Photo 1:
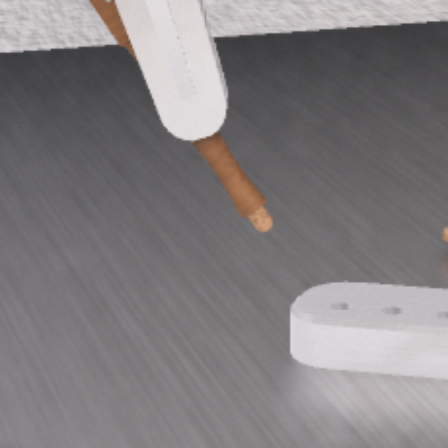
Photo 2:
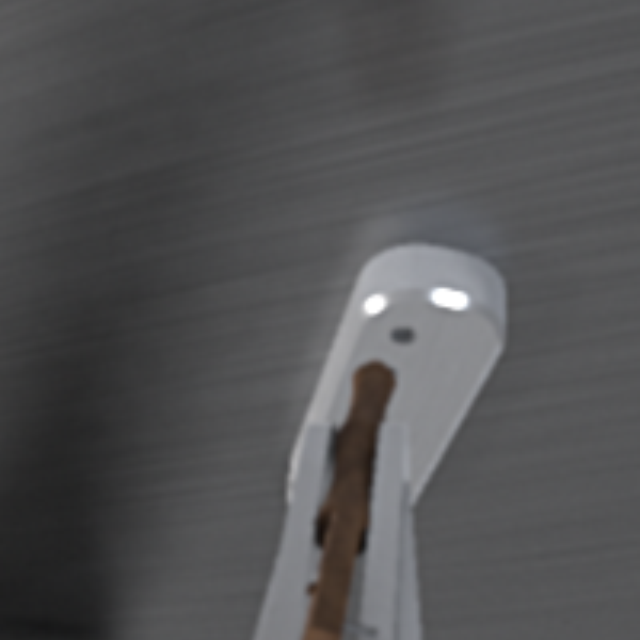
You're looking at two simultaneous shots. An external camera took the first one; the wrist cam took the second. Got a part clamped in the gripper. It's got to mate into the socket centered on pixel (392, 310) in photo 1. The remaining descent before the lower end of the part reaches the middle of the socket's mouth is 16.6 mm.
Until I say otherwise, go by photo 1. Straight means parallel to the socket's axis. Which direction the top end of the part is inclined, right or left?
It is inclined to the left.
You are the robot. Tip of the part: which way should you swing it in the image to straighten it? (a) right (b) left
b
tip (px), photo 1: [267, 228]
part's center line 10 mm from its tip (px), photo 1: [237, 185]
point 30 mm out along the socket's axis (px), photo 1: [392, 157]
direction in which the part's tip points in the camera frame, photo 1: [0.52, 0.82, 0.23]
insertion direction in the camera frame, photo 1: [-0.01, 0.98, 0.22]
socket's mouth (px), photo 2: [386, 374]
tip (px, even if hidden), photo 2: [376, 369]
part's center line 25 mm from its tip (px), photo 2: [359, 451]
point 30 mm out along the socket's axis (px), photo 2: [375, 543]
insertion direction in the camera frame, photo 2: [0.01, -0.80, 0.60]
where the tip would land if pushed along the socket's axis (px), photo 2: [383, 275]
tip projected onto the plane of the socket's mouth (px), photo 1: [268, 312]
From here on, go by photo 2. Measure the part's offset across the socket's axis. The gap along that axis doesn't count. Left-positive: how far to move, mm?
-1.4 mm
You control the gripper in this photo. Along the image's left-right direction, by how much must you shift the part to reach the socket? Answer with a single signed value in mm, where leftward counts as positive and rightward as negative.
-1.4 mm
